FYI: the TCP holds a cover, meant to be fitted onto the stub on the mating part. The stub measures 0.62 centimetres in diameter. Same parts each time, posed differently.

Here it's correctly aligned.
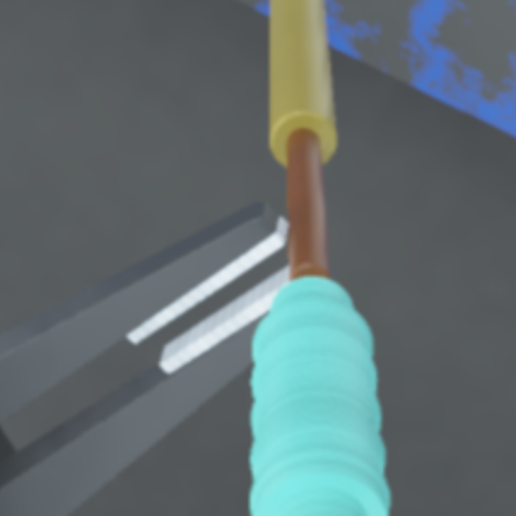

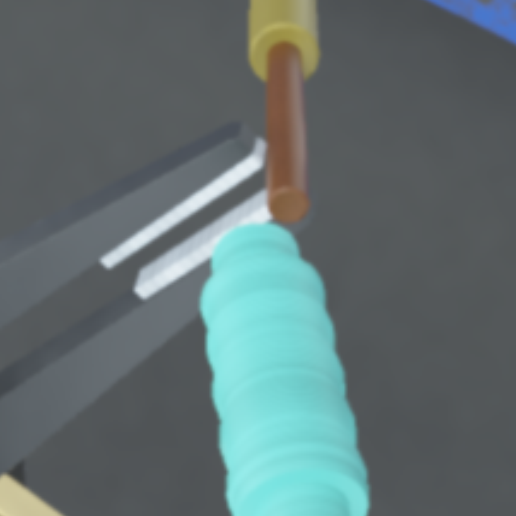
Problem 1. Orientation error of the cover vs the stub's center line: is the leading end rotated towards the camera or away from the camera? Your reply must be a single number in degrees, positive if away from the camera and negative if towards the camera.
-6

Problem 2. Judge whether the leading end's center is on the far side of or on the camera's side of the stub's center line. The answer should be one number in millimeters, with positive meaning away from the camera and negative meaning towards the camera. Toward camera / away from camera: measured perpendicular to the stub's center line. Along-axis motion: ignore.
2.9
